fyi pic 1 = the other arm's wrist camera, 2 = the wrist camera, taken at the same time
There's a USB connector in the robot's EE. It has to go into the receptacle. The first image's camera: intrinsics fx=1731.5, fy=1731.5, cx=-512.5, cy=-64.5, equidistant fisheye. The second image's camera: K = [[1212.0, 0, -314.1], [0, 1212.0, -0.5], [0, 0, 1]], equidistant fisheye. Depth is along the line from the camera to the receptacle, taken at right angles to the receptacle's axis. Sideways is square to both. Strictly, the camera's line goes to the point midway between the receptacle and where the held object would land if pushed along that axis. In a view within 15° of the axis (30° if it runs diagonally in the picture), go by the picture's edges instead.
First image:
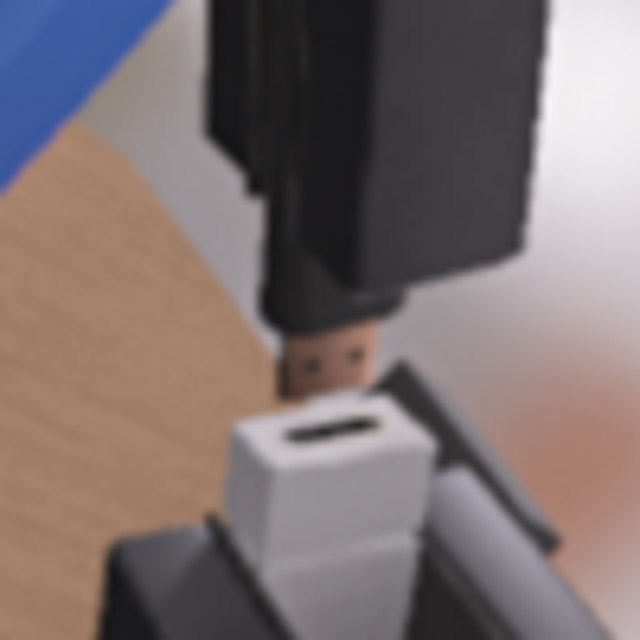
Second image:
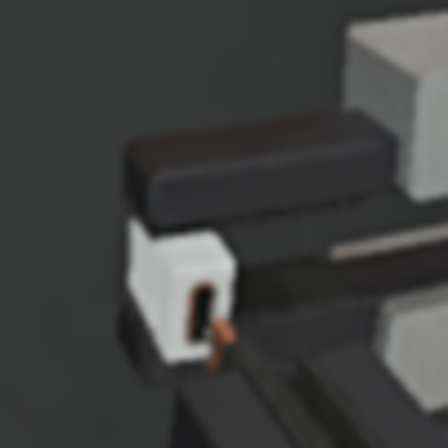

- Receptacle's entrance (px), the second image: (200, 314)

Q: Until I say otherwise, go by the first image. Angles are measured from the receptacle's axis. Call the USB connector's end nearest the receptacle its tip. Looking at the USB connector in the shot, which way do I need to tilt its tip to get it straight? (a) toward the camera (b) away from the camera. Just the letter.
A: a

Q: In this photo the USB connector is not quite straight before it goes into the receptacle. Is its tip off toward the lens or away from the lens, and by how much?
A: Away from the lens, 7°
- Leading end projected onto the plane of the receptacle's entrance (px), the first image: (317, 440)
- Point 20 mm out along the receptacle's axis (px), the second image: (245, 395)
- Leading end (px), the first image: (323, 388)
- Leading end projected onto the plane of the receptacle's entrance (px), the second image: (206, 325)

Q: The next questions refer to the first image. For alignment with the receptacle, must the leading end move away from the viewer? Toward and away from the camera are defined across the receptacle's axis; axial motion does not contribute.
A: Yes

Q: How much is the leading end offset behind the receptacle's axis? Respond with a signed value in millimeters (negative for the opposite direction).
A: -2
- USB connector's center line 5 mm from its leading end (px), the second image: (231, 363)
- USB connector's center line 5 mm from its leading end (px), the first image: (329, 333)
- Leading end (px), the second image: (216, 342)
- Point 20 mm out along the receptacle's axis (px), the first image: (357, 187)
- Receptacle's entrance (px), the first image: (333, 430)

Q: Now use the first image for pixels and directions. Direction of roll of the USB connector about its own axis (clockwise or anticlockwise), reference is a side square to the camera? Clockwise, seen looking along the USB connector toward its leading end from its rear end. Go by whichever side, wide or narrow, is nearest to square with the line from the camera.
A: Anticlockwise
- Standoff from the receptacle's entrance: 4 mm
